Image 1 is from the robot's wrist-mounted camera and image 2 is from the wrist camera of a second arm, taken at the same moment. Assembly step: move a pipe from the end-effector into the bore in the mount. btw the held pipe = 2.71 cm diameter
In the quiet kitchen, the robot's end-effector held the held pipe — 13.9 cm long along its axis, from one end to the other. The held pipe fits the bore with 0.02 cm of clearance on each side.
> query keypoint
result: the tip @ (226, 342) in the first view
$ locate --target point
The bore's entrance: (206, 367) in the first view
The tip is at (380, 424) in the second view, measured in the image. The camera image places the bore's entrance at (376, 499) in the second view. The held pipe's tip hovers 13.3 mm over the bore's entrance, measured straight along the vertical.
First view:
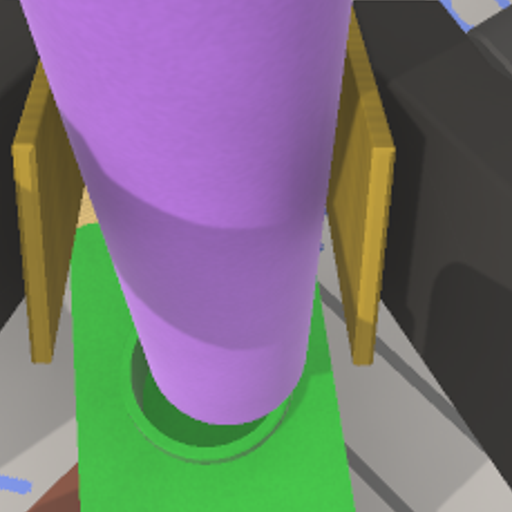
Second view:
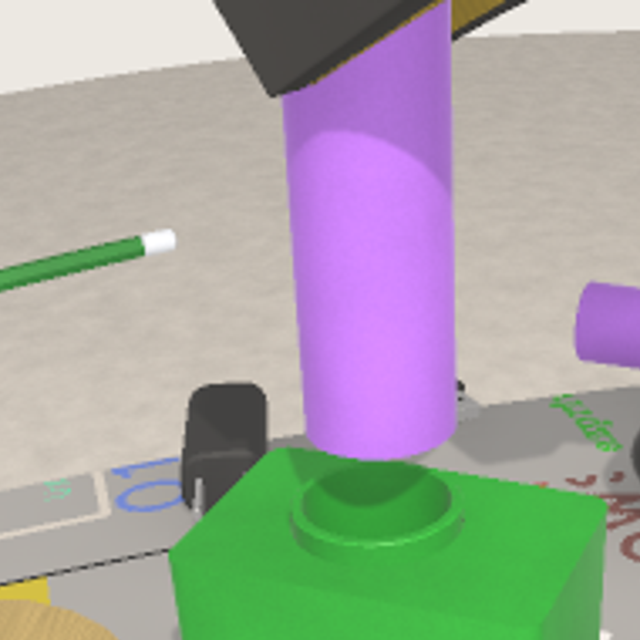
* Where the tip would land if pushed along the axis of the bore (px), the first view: (228, 363)

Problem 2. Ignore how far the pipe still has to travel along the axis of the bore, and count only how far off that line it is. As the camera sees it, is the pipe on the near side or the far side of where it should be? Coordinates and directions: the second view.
the far side

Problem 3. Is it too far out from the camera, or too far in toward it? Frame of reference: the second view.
Too far out from the camera, 4 mm.

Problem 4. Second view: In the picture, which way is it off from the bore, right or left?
right
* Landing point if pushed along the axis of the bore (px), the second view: (383, 489)
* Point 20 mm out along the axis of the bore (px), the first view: (200, 335)
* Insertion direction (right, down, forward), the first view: [0.04, 0.50, 0.87]
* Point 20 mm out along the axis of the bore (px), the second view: (371, 400)
